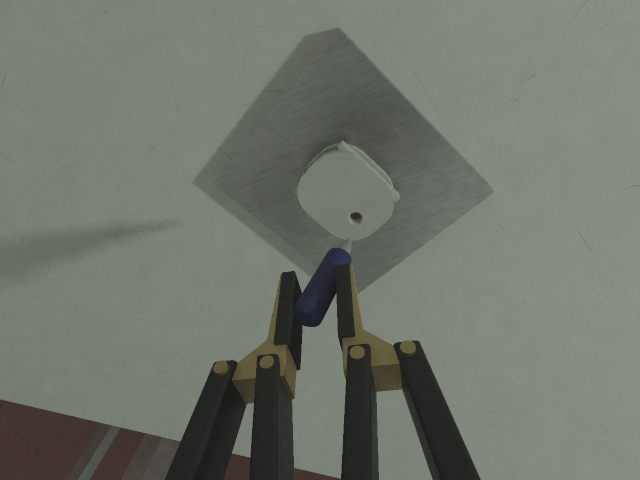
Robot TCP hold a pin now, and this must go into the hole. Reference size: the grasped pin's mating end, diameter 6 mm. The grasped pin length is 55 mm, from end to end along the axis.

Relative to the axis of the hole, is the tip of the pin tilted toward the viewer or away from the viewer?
toward
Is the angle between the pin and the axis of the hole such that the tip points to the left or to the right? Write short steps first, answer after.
Tip at [350, 237]
50 mm back along its center line: [310, 308]
If it were straight, that would be at [341, 309]
The difference has a component of 31.2 px to the left
At about 2.74 px/mm, that's 31.2 / 2.74 = 11.4 mm
Its back end leans asin(11.4 / 50) = 13° that way, so its tip points to the right
Answer: right
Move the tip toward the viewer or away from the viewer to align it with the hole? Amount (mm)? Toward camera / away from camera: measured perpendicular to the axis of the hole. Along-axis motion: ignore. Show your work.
Tip at [350, 237], hole at [355, 218]
Gap along the axis ≈ 30.1 mm
Pushed straight in, it lands at [354, 208]
Its miss has a component of 9.6 px toward the viewer
Scale that way ≈ 1.65 px/mm
Offset = 9.6 / 1.65 = 5.8 mm
Answer: away, 5.8 mm
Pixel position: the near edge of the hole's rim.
[356, 213]
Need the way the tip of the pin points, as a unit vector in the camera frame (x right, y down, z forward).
[0.36, -0.53, 0.77]
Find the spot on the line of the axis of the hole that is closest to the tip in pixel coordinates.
[352, 248]
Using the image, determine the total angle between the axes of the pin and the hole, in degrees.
14 degrees
